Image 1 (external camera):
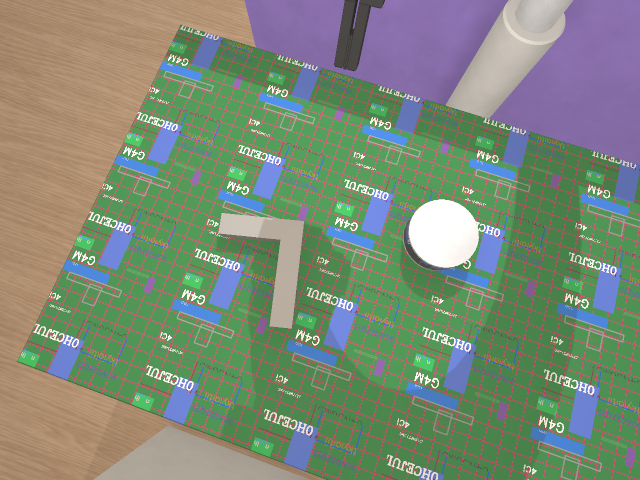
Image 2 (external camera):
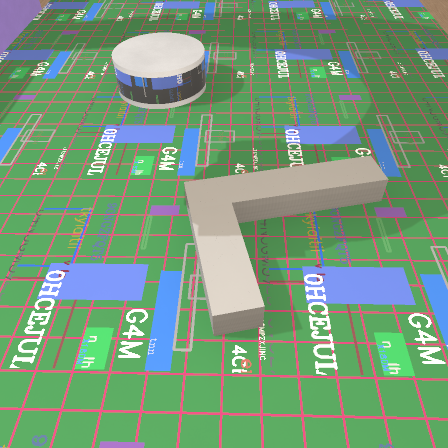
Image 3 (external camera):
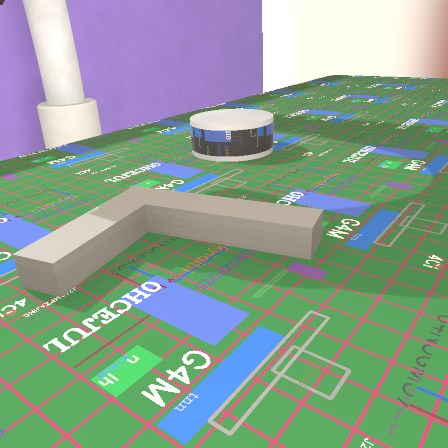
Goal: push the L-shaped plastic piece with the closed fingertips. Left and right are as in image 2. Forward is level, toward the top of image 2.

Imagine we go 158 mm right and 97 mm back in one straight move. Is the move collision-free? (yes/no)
yes
